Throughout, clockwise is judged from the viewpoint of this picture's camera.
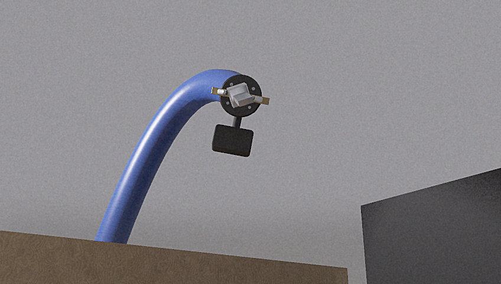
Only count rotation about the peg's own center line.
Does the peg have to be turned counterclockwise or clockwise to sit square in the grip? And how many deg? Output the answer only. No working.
Clockwise, 28 degrees
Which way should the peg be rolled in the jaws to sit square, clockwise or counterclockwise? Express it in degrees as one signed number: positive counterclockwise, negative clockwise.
-28
